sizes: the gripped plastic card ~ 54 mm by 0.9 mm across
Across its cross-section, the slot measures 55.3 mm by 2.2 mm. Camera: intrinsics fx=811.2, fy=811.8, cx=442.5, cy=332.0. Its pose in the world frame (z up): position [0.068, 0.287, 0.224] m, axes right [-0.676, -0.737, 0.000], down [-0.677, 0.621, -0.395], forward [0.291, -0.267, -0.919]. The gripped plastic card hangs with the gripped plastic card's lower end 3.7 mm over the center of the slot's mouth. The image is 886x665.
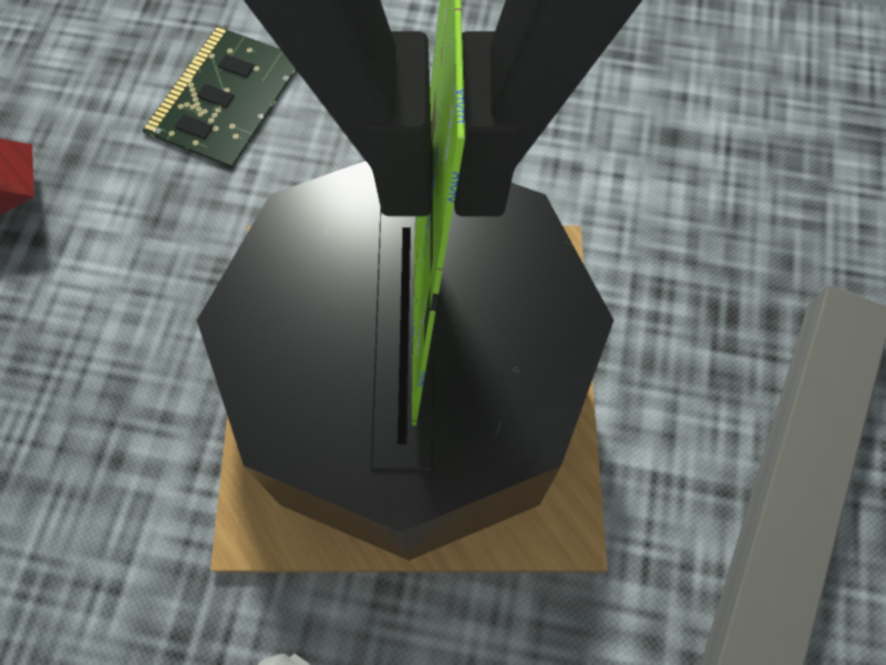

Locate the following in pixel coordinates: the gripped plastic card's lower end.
(415, 318)
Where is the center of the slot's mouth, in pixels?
(404, 329)
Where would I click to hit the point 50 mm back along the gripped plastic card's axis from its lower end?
(434, 170)
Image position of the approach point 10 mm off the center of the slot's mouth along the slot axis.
(402, 311)
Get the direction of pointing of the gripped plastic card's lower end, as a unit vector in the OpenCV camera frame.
[-0.10, 0.51, 0.85]
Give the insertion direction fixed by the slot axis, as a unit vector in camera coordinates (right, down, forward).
[0.00, 0.39, 0.92]
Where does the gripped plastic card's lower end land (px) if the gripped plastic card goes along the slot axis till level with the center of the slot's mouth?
(415, 325)
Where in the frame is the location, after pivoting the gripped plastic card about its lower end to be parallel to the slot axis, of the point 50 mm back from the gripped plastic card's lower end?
(406, 200)
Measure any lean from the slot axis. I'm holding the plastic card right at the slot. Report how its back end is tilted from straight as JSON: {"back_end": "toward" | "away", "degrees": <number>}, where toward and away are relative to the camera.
{"back_end": "away", "degrees": 7.1}
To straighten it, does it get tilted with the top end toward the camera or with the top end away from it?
Top toward
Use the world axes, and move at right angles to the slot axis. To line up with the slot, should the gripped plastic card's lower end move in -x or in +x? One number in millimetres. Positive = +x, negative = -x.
+0.9
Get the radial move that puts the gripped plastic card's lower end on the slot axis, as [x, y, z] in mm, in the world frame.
[0.9, 2.7, 0.0]
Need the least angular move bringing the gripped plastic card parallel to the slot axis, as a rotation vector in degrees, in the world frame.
[-9, -2, 0]
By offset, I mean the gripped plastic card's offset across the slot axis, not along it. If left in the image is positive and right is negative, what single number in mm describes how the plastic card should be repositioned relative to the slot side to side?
+2.7 mm
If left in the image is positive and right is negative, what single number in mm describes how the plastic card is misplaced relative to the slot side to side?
-2.7 mm
